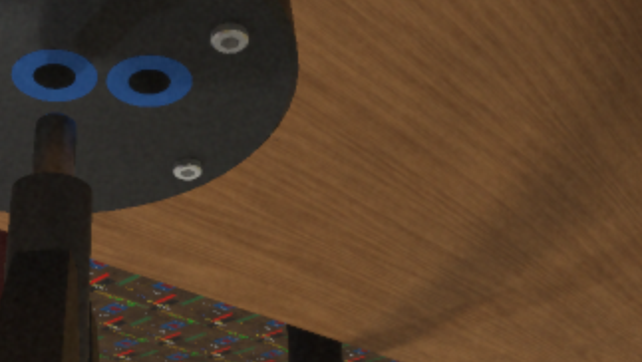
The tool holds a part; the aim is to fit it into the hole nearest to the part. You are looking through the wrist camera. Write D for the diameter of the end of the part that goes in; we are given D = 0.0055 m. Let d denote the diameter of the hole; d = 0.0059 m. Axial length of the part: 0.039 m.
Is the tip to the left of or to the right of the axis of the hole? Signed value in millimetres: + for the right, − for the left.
+0.7

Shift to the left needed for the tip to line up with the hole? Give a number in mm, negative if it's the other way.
+0.7

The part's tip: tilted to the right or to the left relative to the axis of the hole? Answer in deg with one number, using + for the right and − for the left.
0

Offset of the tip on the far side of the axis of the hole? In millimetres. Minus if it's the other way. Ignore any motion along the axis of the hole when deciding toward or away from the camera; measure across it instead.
+0.8

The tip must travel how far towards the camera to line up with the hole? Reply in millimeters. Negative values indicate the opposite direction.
+0.8

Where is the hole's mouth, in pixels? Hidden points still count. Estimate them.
(54, 76)

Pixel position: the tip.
(56, 120)

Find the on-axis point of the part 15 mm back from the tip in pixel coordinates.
(50, 220)

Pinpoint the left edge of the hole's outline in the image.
(33, 75)

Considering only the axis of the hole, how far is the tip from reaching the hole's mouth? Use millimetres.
6.8 mm

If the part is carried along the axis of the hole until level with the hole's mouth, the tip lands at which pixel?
(59, 80)

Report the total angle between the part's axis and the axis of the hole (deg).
0°
